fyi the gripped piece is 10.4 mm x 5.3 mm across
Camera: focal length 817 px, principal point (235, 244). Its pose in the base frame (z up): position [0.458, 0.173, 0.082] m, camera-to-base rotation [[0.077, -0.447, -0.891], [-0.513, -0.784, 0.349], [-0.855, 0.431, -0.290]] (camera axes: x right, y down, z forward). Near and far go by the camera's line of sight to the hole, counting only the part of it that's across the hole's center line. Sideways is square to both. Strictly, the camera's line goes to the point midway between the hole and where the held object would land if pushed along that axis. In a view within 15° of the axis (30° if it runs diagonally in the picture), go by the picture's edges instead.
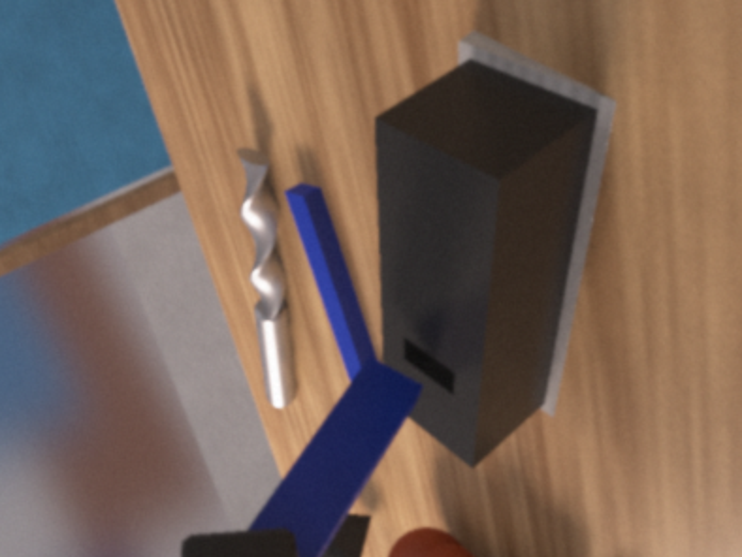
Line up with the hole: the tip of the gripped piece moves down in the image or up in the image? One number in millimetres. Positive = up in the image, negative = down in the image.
-2

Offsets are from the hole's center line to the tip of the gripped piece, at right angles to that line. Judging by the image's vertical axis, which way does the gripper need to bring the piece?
Down

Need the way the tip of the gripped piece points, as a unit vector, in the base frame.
[-0.24, 0.37, -0.90]

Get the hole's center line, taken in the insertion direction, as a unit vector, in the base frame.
[-0.06, 0.13, -0.99]

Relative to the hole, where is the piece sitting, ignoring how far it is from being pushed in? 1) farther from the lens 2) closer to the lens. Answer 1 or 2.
1

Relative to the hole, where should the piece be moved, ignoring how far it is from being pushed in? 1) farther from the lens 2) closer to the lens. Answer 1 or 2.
2

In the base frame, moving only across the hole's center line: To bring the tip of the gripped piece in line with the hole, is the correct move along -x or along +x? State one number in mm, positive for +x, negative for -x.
4

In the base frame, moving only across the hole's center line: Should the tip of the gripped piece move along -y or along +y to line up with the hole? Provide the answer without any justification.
-y

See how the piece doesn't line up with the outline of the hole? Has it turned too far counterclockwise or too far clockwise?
clockwise

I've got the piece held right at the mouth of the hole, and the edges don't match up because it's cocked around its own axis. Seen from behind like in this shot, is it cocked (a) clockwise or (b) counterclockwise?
a

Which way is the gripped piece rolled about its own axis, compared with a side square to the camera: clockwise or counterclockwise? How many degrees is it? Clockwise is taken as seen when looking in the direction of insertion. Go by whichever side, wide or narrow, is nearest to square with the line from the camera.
counterclockwise, 9°

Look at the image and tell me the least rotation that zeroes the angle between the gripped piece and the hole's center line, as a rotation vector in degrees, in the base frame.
[-15, -11, -1]

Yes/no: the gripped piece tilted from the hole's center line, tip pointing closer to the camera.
no

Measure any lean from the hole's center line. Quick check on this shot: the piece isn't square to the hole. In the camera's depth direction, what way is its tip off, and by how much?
Away from the camera, 12°
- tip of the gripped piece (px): (393, 379)
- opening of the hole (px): (428, 365)
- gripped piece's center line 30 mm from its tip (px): (306, 510)
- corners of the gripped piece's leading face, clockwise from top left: (369, 355), (423, 385), (416, 402), (364, 373)
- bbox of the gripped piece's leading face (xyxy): [364, 355, 423, 402]
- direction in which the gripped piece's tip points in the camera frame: [0.56, -0.57, 0.60]
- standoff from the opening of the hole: 5 mm
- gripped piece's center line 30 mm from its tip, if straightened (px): (261, 484)
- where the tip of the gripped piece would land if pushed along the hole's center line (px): (412, 364)
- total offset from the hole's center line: 5 mm
